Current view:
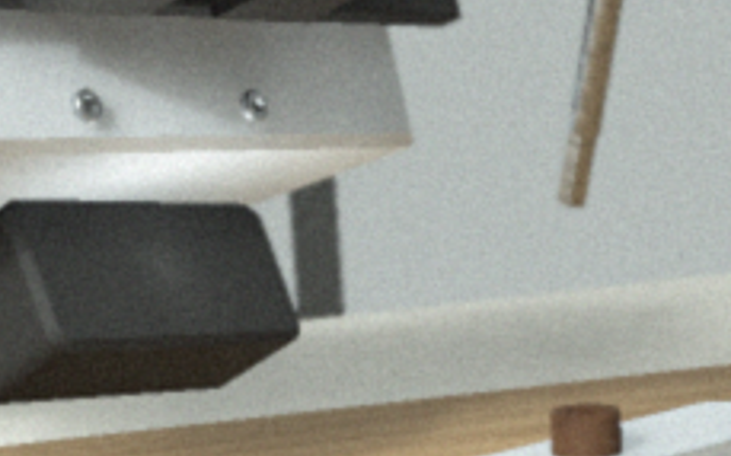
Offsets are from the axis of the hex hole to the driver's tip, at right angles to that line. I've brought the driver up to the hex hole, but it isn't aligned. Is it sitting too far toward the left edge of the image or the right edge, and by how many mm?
The left edge, 1.0 mm
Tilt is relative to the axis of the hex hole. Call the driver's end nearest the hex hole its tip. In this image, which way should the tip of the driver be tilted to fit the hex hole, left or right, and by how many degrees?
Right, 11 degrees
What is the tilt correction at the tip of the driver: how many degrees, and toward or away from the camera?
13° toward the camera
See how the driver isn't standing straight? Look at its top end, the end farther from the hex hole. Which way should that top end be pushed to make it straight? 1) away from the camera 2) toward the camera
1
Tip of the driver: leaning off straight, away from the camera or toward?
Away
